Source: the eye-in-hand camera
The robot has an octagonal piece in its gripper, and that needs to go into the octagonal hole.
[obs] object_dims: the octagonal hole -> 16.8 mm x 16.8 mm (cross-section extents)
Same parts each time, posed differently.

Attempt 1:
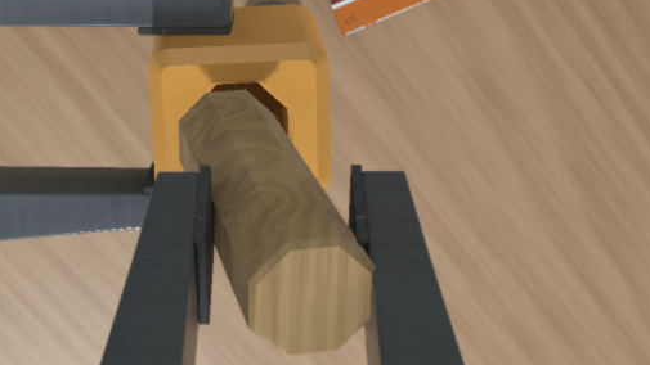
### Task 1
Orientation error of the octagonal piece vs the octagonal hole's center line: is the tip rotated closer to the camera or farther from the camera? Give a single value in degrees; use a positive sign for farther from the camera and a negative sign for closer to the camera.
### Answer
-3
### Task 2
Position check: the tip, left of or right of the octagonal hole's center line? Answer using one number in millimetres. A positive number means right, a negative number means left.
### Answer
-2.3
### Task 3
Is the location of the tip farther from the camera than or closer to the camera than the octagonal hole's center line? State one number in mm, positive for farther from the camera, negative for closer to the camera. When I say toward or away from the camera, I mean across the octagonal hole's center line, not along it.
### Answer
-2.4
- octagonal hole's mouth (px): (239, 131)
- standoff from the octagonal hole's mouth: 9.2 mm

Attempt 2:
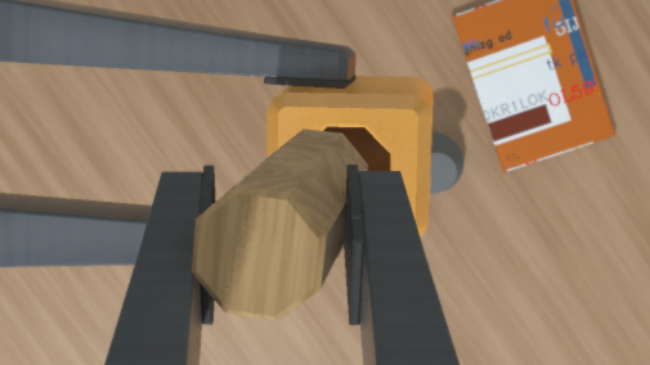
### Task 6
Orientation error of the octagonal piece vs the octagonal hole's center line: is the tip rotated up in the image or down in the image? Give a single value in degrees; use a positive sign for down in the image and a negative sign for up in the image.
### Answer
1
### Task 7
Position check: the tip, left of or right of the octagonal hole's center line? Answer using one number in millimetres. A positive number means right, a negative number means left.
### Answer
-2.1
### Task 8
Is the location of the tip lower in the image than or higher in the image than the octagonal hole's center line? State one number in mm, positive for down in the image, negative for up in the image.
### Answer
-4.2
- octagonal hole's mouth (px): (344, 172)
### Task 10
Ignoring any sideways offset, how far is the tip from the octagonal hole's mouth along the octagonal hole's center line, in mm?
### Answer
Unclear when looking along the axis: about 9 to 32 mm. A side view would settle it.

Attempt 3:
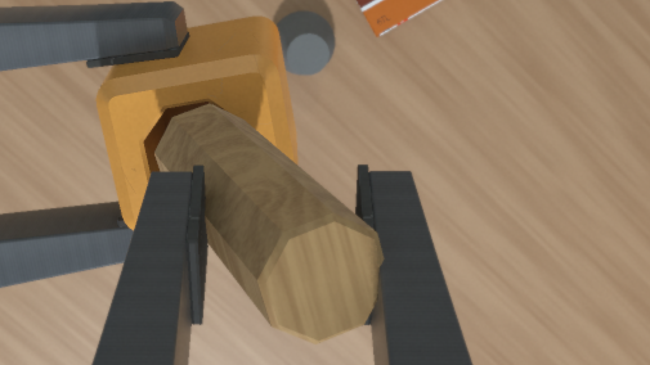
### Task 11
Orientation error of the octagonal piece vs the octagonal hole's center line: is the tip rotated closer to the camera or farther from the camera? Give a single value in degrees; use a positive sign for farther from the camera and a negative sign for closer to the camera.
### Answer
5
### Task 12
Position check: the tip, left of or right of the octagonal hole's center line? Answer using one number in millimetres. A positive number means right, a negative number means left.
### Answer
1.1
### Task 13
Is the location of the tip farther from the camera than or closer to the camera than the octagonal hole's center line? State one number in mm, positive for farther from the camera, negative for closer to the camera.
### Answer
-1.5
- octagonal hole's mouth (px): (196, 154)
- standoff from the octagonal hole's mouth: 3.1 mm

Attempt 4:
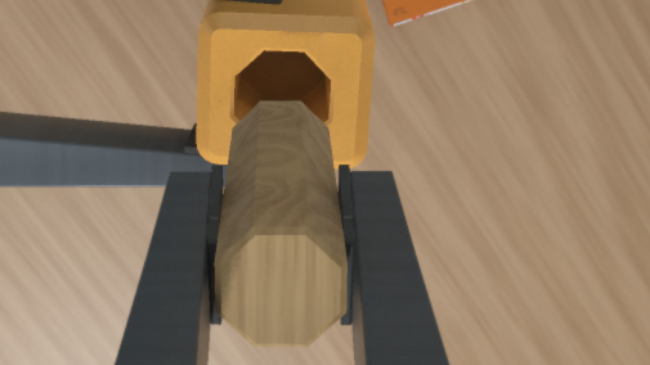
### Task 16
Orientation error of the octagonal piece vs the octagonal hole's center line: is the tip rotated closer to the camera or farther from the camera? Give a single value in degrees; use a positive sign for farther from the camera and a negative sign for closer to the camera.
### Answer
1
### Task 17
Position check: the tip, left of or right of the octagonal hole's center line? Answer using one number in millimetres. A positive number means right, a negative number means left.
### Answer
0.0
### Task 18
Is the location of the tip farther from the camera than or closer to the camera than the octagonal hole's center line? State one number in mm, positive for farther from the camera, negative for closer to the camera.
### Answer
3.3
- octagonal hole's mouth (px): (282, 98)
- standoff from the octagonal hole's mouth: 16.0 mm

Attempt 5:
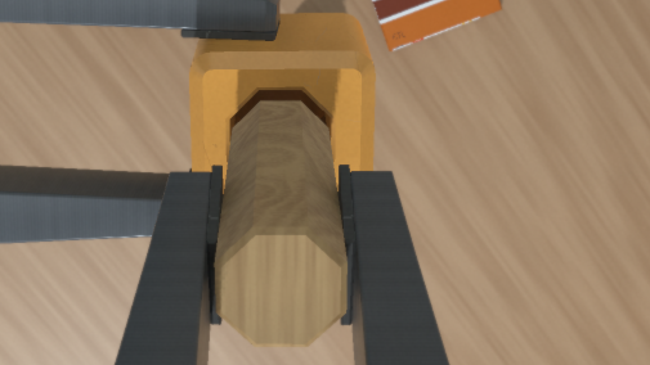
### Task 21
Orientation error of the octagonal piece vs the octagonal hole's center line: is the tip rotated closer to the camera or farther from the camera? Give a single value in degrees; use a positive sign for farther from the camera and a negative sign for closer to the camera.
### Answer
0
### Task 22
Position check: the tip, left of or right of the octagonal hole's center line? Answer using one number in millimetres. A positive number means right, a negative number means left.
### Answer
0.0
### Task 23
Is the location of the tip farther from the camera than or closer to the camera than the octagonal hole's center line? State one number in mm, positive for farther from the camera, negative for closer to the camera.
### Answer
0.0
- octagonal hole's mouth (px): (280, 140)
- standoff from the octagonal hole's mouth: 3.1 mm
